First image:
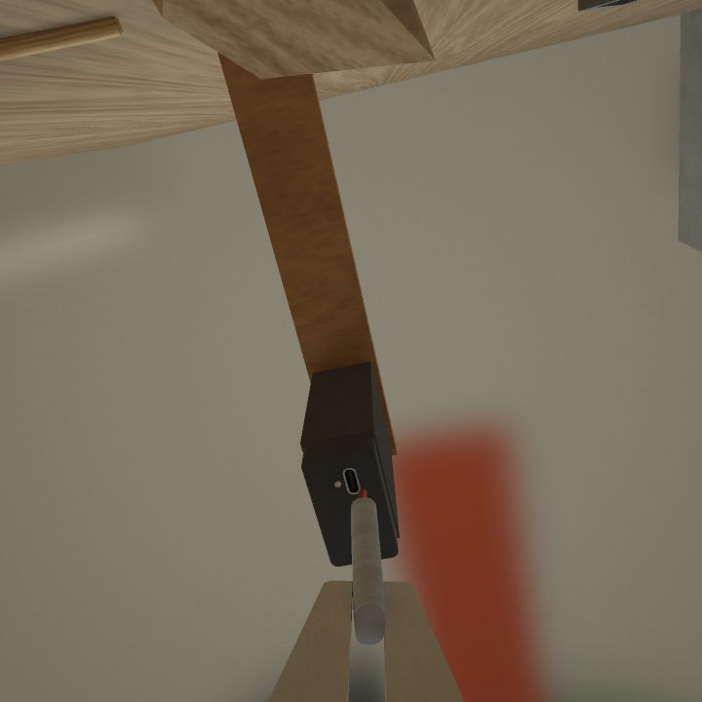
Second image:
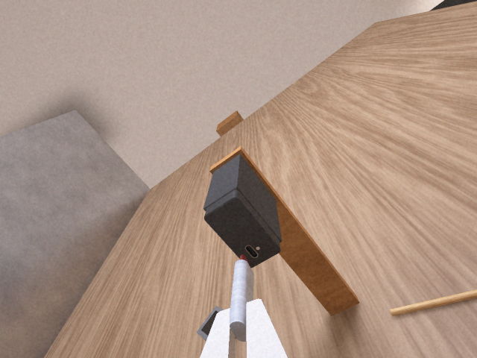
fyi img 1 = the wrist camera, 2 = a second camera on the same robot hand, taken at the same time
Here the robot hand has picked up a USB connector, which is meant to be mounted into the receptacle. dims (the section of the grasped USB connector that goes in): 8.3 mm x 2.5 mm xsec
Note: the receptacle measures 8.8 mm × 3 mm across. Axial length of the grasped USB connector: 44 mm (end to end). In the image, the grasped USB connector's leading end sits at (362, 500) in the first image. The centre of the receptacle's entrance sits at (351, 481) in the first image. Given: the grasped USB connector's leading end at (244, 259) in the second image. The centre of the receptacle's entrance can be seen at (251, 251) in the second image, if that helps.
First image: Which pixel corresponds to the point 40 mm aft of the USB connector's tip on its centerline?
(369, 611)
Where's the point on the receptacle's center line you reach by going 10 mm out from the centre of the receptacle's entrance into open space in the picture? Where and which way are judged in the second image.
(251, 263)
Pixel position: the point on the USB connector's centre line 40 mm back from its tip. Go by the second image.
(241, 324)
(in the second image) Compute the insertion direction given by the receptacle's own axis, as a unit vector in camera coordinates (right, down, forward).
[0.04, -0.41, 0.91]
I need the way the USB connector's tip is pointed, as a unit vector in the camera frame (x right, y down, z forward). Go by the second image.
[0.06, -0.43, 0.90]
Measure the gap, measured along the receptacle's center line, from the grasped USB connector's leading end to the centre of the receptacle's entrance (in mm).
7.2 mm
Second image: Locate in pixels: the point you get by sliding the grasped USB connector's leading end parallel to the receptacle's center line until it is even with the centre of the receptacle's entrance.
(245, 251)
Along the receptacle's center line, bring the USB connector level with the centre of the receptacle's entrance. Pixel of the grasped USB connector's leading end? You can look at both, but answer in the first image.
(362, 485)
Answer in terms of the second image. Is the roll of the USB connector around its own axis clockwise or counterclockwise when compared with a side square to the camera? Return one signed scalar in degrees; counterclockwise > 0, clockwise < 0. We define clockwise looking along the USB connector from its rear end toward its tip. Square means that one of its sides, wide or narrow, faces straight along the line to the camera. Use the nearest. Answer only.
27
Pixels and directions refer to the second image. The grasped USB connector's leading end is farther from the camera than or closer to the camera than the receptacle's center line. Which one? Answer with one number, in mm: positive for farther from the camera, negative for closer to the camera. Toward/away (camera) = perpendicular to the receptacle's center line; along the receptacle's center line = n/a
0.0
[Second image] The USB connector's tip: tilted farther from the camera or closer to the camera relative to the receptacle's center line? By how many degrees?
closer, 1 deg
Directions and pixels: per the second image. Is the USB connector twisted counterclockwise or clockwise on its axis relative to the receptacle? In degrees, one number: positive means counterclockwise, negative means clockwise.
-12
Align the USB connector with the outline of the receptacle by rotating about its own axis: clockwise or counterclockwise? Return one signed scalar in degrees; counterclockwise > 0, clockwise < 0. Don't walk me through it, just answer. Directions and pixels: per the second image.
12
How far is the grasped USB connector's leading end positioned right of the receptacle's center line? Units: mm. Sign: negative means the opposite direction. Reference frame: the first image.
3.3
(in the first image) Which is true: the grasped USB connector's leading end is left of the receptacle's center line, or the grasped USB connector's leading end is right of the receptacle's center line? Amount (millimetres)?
right, 3.3 mm
